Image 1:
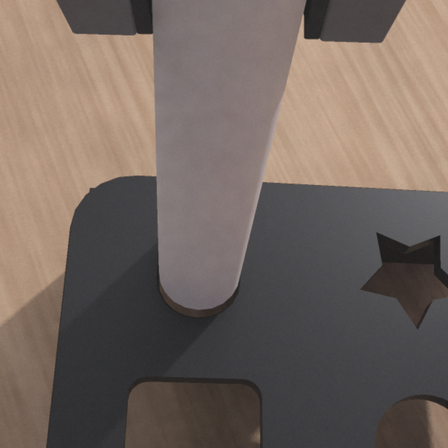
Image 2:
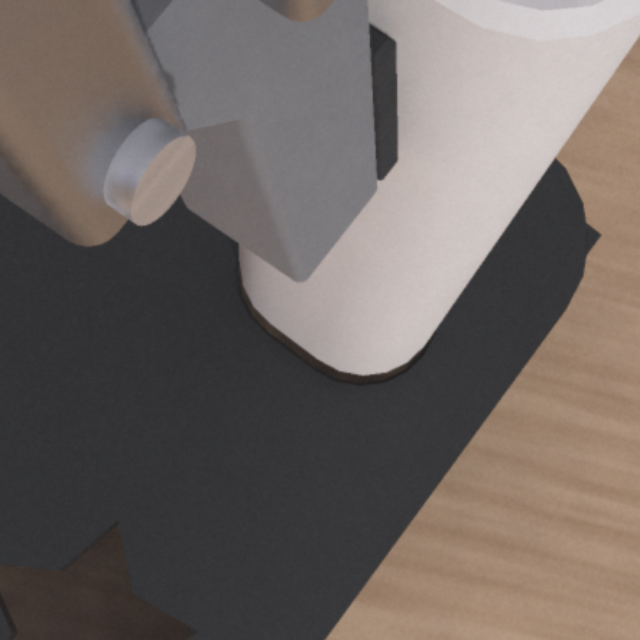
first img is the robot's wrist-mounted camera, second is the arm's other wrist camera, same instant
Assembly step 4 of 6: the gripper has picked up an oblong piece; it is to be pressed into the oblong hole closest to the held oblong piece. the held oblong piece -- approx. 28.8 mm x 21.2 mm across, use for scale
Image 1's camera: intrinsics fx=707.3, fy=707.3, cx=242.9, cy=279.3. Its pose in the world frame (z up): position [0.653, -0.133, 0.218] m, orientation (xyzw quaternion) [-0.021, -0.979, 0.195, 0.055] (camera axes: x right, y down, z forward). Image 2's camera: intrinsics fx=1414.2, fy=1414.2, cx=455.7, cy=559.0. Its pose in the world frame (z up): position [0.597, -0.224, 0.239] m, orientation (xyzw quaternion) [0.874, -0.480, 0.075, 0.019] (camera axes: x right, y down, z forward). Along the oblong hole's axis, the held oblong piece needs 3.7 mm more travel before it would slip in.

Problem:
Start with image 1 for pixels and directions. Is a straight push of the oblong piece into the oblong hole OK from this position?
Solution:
Yes. It's lined up and straight, so guide it straight in.
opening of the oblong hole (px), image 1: x=199, y=266
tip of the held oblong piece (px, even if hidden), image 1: x=199, y=260
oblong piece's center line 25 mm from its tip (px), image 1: x=204, y=216
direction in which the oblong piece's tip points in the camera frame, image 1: [-0.10, 0.39, 0.92]
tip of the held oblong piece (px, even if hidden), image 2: x=340, y=283
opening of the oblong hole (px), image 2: x=338, y=289
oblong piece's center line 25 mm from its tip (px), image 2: x=354, y=235
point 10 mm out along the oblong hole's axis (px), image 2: x=343, y=272
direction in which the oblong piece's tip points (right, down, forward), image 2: [-0.15, 0.04, 0.99]
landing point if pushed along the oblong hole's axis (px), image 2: x=338, y=289
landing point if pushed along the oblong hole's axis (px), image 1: x=199, y=266
